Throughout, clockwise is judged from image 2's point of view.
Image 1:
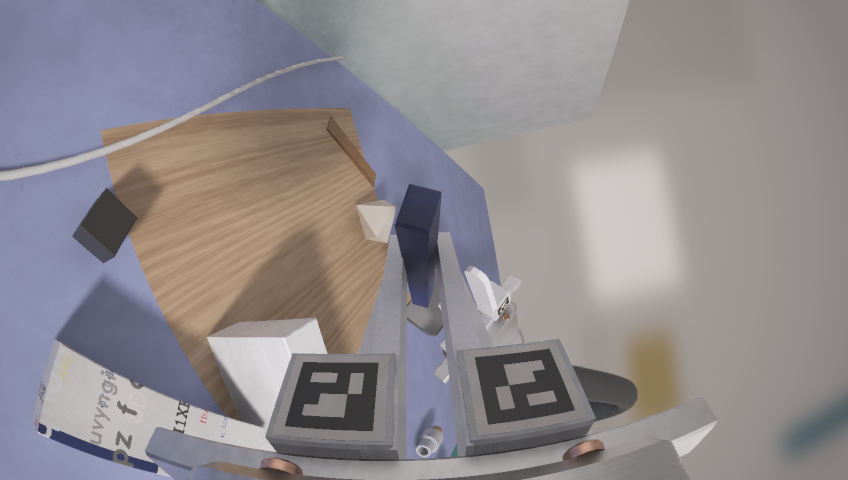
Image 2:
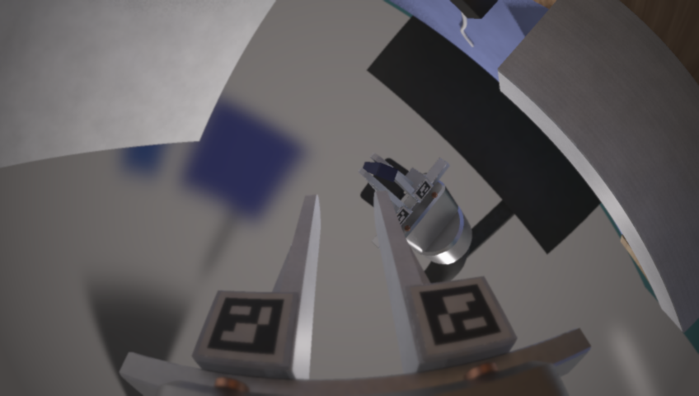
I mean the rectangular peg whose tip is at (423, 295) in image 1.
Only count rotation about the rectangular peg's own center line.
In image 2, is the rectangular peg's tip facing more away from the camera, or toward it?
Toward
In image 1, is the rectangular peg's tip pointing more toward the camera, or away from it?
Away
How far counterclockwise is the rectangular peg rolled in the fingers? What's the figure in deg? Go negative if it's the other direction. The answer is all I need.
19
